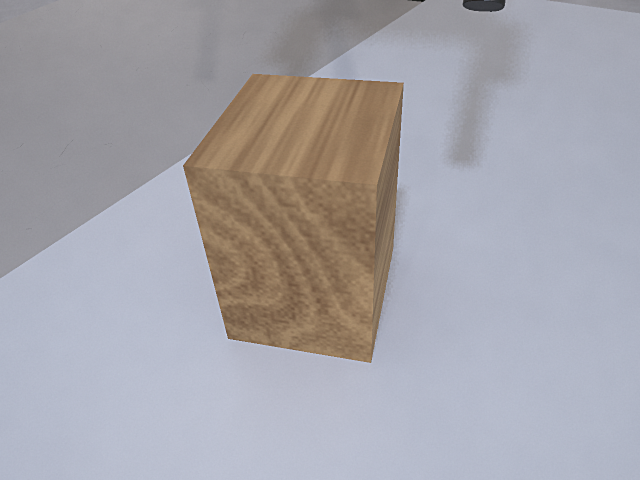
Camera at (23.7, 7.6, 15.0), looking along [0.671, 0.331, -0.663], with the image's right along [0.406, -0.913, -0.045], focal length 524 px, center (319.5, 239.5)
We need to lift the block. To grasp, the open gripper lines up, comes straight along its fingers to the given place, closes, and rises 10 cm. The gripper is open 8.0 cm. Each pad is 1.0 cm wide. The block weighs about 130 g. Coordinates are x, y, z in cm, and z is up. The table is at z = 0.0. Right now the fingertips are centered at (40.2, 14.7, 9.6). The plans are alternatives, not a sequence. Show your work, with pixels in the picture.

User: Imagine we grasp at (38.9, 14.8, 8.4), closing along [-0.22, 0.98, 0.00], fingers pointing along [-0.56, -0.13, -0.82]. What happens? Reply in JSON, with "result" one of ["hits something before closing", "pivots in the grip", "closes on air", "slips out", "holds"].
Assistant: Open fingertips: (203, 45) and (444, 53)
Their height above the table: 8.4 cm
Way in: clear.
Between the pads: nothing. They close 0.8 cm short of it.
Answer: {"result": "closes on air"}

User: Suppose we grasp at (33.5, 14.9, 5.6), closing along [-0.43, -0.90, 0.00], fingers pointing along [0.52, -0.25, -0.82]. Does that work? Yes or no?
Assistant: Open fingertips: (176, 159) and (334, 287)
Their height above the table: 5.6 cm
Way in: clear.
The fingers overlap it by 2.2 cm from their tips.
They meet a corner or a slope.
That's too steep for friction to hold.
Answer: No

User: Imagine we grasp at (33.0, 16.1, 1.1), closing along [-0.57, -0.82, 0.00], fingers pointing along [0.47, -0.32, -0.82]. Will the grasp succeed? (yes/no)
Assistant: Open fingertips: (184, 249) and (278, 399)
Their height above the table: 1.1 cm
Way in: clear.
The fingers overlap it by 0.8 cm from their tips.
They meet a corner or a slope.
That's too steep for friction to hold.
Answer: no

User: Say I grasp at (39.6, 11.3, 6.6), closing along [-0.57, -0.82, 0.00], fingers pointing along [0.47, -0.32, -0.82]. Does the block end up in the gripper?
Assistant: Open fingertips: (355, 68) and (515, 162)
Their height above the table: 6.6 cm
Way in: clear.
The fingers overlap it by 1.4 cm from their tips.
They meet a corner or a slope.
That's too steep for friction to hold.
Answer: No.
